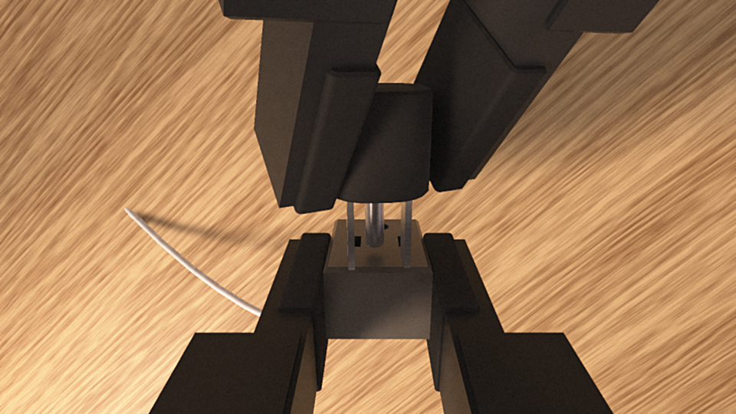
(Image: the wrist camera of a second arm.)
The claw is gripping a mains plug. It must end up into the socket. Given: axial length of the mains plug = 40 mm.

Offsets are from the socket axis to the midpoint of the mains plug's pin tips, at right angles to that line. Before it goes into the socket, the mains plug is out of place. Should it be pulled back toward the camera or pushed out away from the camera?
Pushed out
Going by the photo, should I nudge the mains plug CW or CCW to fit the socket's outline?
Nudge it 4° CW.
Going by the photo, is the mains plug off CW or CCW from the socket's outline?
It's off 4° CCW.
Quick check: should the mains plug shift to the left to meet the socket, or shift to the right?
It should shift to the right.
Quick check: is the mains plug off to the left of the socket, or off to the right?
It's off to the left.
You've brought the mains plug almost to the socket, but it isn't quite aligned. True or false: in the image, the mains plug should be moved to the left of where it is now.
False
